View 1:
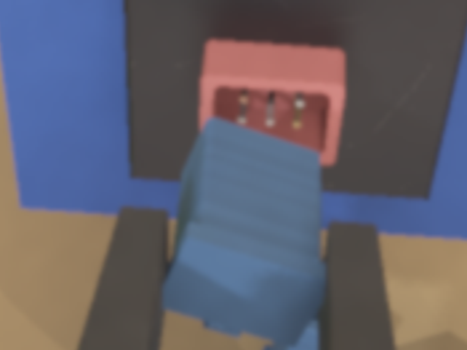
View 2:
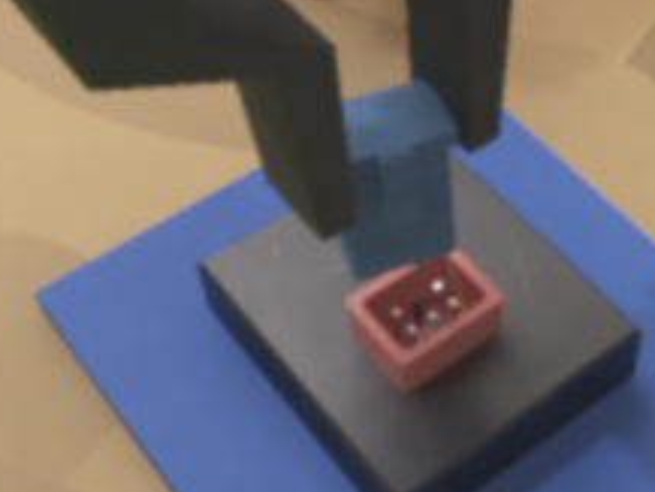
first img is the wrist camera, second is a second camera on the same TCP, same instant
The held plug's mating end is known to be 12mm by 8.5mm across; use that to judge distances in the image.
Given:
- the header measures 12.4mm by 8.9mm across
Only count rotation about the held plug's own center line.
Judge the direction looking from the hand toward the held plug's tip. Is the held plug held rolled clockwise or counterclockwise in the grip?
Clockwise
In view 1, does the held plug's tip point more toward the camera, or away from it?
Away
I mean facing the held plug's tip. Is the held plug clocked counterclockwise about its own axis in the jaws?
Yes
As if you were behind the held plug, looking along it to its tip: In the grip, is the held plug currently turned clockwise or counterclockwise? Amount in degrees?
18° clockwise
